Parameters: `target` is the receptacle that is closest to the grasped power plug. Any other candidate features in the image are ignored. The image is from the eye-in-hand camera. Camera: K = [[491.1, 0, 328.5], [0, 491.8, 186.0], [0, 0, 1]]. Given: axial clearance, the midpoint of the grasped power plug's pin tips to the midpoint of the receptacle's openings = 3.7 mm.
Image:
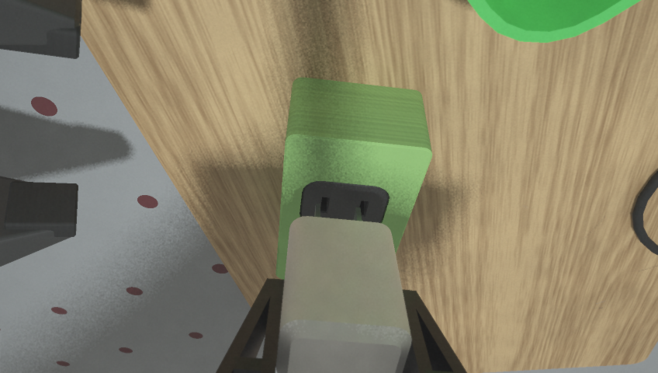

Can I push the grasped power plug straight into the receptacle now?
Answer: No. Swing the grasped power plug's rear end 15° away from the viewer, pivoting on its tip. Shift the grasped power plug 2.1 mm to the right and 1.4 mm away from the viewer. Then guide it straight in.
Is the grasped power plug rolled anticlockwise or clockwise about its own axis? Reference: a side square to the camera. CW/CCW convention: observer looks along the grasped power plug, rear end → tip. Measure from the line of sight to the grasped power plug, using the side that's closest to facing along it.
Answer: clockwise
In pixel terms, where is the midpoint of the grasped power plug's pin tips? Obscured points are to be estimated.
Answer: (336, 212)
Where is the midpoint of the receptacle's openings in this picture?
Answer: (343, 207)
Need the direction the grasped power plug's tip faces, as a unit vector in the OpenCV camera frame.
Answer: [-0.01, -0.53, 0.85]
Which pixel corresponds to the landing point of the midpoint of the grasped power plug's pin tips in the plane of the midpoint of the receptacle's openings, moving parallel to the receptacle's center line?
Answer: (337, 204)
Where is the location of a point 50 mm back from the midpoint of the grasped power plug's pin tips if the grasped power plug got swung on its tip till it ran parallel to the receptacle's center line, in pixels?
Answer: (334, 366)
